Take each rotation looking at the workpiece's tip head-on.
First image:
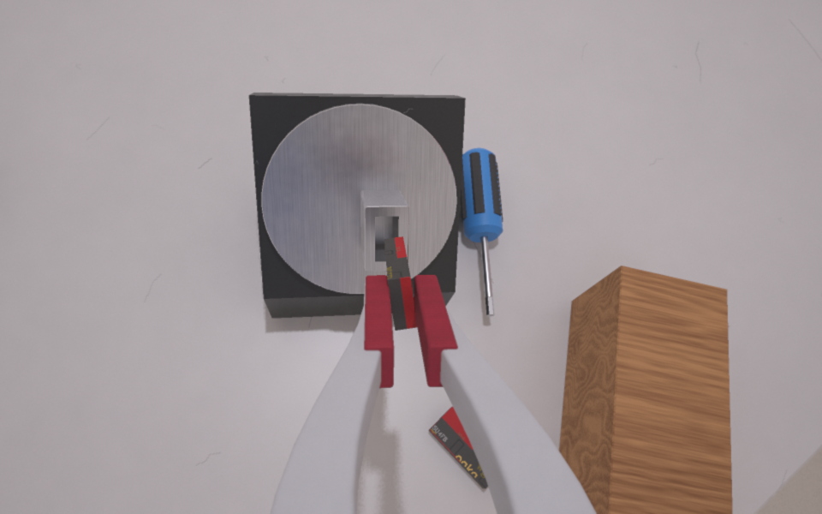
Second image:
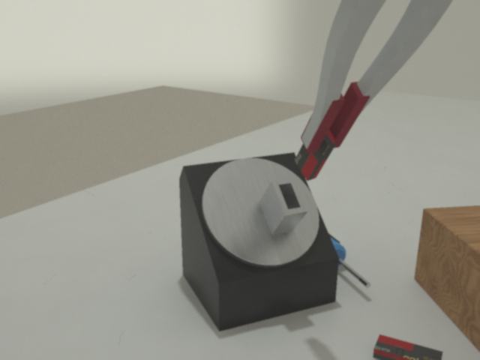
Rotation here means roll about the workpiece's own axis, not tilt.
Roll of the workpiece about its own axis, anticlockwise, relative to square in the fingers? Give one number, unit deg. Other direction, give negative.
-8
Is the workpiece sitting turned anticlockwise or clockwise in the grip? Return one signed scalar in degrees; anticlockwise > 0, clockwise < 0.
-8
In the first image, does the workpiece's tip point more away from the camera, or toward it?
away
